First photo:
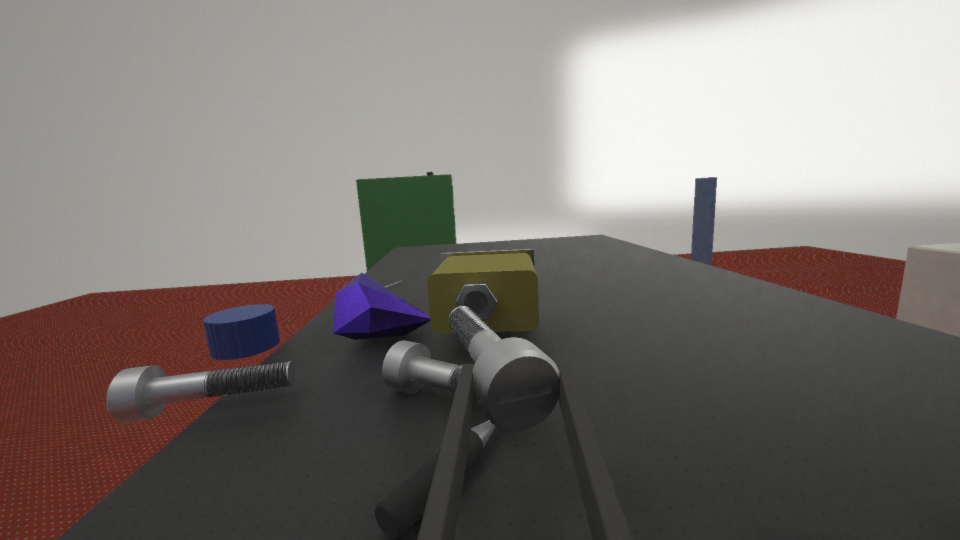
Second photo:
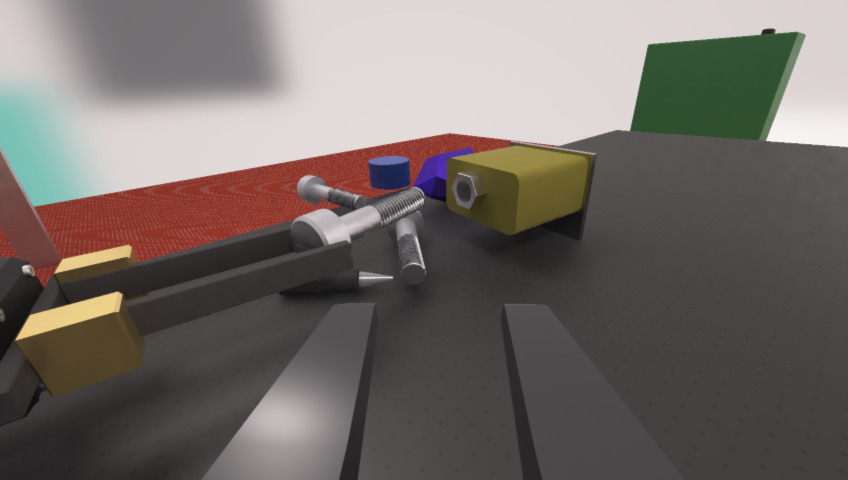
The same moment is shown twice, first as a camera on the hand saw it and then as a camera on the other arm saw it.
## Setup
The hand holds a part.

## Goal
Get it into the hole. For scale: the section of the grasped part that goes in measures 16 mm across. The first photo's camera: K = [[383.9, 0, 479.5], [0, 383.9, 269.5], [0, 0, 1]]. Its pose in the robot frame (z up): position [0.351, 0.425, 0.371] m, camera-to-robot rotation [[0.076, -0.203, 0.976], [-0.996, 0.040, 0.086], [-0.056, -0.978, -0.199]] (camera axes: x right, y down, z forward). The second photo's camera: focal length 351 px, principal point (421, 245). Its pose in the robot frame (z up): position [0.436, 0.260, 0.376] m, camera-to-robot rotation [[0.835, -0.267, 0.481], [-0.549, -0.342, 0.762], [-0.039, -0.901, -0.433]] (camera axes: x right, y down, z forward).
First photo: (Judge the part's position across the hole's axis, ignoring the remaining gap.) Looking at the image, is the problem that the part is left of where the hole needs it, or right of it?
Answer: It's left of it.

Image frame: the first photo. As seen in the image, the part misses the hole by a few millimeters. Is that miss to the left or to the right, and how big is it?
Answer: To the left, 5.4 mm

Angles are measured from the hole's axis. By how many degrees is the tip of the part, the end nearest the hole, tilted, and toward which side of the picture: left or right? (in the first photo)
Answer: 19° to the left

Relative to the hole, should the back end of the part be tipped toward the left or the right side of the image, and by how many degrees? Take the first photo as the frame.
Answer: Toward the left side, 19 degrees

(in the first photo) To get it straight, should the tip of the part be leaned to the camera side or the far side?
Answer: Lean it 8° to the camera side.

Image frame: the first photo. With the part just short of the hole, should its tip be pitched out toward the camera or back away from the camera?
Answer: Out toward the camera

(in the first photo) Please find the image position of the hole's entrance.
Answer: (476, 302)

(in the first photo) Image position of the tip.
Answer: (461, 318)

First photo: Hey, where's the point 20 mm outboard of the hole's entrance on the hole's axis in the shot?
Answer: (473, 311)

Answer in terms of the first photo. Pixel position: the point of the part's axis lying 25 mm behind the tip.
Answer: (473, 332)

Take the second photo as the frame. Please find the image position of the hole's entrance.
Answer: (463, 191)

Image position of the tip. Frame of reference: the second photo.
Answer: (416, 198)

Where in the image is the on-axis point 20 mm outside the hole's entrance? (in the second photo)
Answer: (441, 197)

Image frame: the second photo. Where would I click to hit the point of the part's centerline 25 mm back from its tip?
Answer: (393, 208)

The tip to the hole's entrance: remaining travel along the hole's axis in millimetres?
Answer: 37.2 mm

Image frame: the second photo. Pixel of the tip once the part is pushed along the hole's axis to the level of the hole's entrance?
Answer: (459, 187)

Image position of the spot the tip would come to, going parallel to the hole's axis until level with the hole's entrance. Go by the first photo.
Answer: (468, 300)

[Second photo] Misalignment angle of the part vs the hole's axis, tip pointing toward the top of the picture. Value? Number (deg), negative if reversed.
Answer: 7

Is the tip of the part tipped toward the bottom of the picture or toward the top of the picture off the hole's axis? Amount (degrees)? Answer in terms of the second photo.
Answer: 7° up
